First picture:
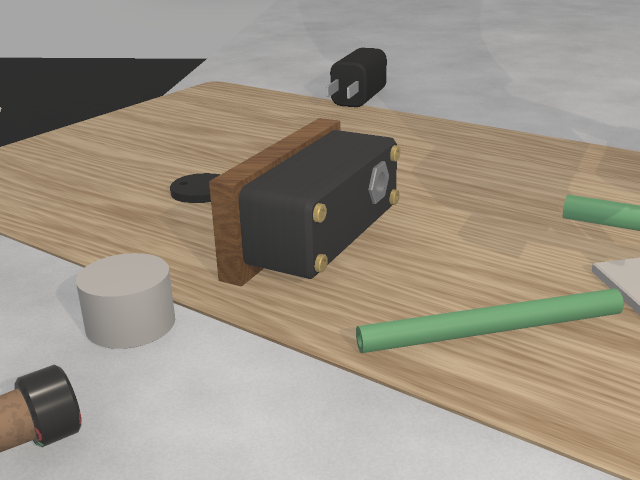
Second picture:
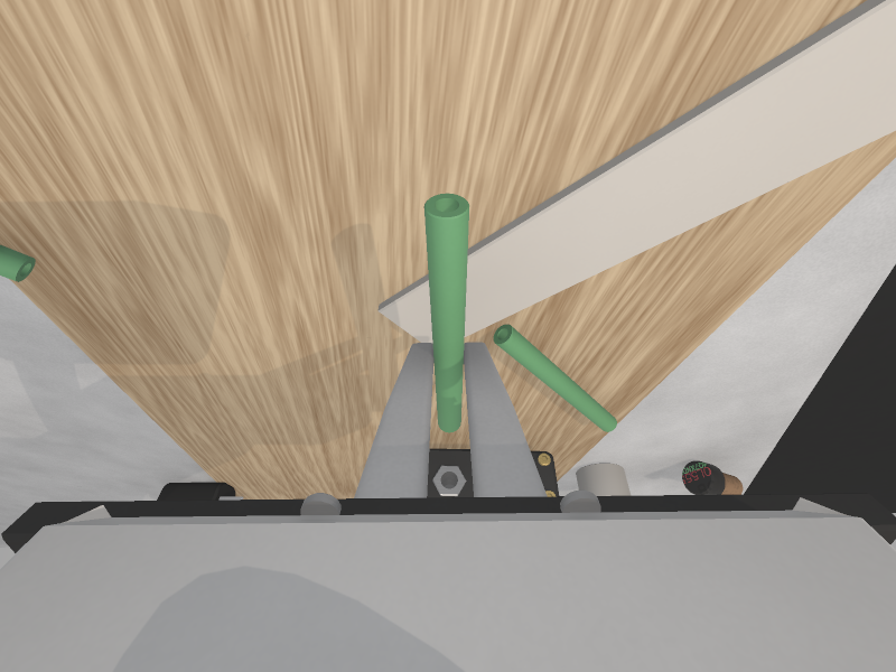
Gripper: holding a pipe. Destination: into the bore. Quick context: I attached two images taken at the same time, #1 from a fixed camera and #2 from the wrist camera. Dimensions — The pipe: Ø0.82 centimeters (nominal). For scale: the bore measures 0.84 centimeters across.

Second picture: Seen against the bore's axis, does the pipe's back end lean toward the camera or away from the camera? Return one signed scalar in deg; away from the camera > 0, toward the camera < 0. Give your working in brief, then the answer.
Tip at (449, 421)
50 mm back along its center line: (448, 329)
If it were straight, that would be at (448, 329)
The difference has a component of 0.0 px away from the camera
At about 3.08 px/mm, that's 0.0 / 3.08 = 0.0 mm
Its back end leans asin(0.0 / 50) = 0° that way
=> 0

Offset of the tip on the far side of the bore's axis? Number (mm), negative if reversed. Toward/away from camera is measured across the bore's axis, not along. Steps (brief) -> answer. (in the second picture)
The second picture: tip at (449, 421), bore at (449, 480)
The first picture: tip at (565, 206), bore at (381, 182)
Let g be the gap along the axis, d the offset away from the second picture's camera, and s the offset to the right in the second picture
s ≈ 0.4 mm
In the second picture it looks 19.0 mm out along the axis: 0.32 g + 0.95 d = 19.0
In the first picture it looks 62.4 mm out along the axis: 0.93 g + 0.16 d - 0.33 s = 62.4
Solving: g = 67.7 mm, d = -2.8 mm
=> -2.8
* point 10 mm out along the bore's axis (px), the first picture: (405, 186)
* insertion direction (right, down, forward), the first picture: [-0.88, -0.18, 0.43]
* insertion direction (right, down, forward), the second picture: [0.01, 0.64, 0.77]
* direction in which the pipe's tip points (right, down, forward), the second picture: [0.01, 0.64, 0.77]
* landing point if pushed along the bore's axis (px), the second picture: (450, 485)
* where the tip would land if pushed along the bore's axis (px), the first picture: (380, 176)
